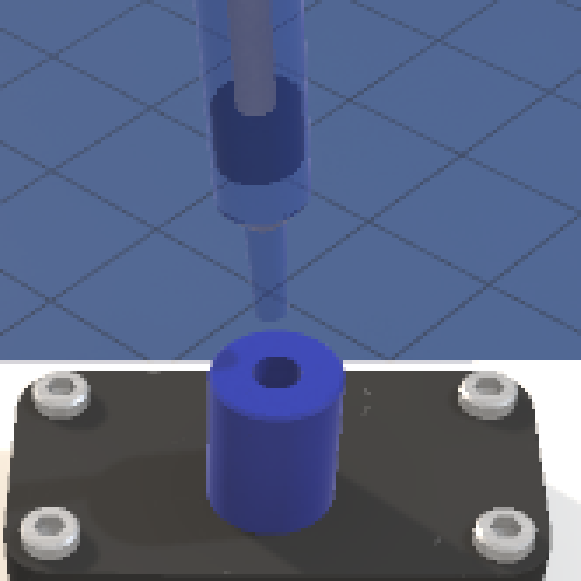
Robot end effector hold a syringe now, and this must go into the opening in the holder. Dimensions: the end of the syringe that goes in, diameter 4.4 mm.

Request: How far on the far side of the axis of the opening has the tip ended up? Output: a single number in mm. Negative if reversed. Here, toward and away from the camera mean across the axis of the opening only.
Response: 2.9

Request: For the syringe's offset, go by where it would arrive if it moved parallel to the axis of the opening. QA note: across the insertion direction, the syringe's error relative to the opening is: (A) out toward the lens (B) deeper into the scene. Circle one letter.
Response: B

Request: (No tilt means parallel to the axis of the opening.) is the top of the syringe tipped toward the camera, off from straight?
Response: yes

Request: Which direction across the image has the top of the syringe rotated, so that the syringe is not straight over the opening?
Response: Left
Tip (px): (271, 310)
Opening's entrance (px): (277, 372)
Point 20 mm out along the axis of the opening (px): (285, 212)
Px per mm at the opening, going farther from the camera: 6.1
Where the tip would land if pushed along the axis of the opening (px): (269, 354)
